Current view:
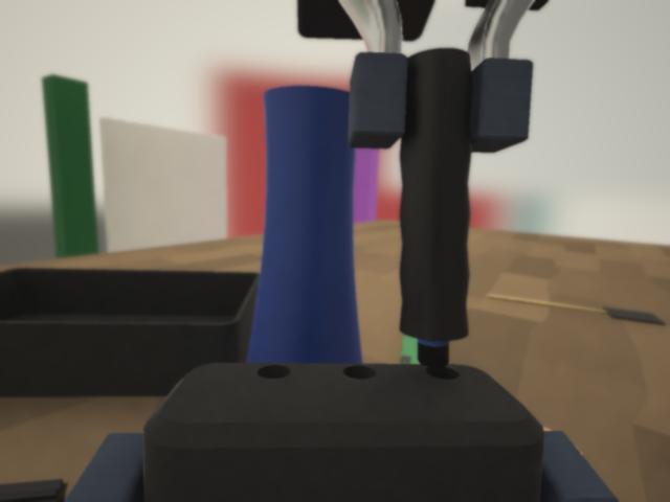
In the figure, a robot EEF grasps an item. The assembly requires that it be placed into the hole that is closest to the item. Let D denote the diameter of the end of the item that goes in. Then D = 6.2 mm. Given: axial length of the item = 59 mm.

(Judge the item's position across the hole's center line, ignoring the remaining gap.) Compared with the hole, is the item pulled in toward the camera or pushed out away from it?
Pulled in

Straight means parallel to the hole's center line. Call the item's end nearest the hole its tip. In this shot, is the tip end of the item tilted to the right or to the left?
It's tilted to the right.

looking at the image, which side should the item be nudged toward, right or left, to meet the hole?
right

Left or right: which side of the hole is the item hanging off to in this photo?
left
